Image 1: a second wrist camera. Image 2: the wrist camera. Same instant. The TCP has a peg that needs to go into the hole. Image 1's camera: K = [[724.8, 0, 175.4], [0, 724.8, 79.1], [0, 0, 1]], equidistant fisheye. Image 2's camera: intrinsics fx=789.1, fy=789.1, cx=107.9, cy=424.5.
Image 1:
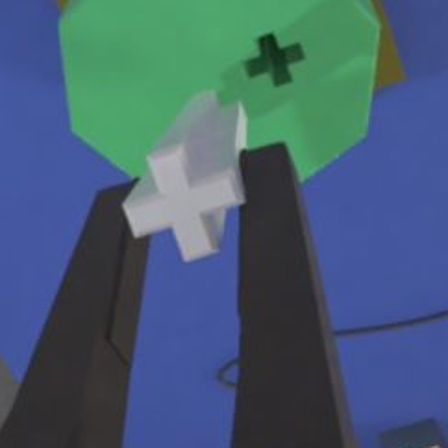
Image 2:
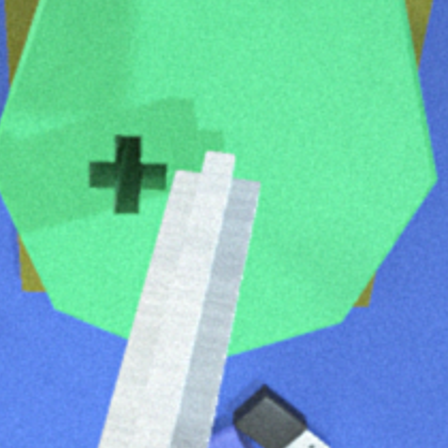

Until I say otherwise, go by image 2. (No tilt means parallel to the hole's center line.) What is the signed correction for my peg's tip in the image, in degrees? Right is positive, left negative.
-7°

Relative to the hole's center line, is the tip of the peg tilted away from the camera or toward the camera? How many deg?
Toward, 26 degrees

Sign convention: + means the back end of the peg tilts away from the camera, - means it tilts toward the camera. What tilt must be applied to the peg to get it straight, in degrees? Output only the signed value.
-26

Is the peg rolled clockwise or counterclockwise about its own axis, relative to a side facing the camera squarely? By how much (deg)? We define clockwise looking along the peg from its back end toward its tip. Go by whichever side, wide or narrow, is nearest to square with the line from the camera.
Counterclockwise, 5 degrees

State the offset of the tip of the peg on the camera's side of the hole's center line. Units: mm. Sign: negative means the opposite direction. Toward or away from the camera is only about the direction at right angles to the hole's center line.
4.0

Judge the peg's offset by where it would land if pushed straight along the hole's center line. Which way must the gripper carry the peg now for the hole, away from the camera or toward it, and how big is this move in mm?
Away from the camera, 4.0 mm.

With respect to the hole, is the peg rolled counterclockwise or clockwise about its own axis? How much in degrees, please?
Clockwise, 2 degrees

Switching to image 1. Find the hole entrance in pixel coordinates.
(273, 60)

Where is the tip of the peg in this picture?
(214, 119)

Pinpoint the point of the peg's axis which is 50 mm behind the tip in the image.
(201, 153)

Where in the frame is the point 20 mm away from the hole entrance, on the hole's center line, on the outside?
(278, 102)

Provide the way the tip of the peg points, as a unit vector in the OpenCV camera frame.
[0.10, -0.07, 0.99]

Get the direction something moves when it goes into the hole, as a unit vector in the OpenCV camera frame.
[0.07, -0.52, 0.85]

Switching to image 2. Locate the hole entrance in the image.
(127, 175)

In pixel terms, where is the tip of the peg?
(218, 183)

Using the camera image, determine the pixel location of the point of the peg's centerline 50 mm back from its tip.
(163, 409)

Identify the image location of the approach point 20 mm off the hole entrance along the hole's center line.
(119, 208)

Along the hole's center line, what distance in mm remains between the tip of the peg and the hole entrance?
13.2 mm

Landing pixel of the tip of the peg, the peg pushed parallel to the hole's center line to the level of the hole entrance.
(216, 163)

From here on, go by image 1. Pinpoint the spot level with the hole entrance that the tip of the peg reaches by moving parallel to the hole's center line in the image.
(215, 91)

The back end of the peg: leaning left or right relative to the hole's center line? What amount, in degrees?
0 degrees

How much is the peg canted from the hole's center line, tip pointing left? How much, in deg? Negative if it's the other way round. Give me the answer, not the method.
0

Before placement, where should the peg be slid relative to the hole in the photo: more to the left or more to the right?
It should be slid more to the right.

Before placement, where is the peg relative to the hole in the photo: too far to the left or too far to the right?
It's too far to the left.
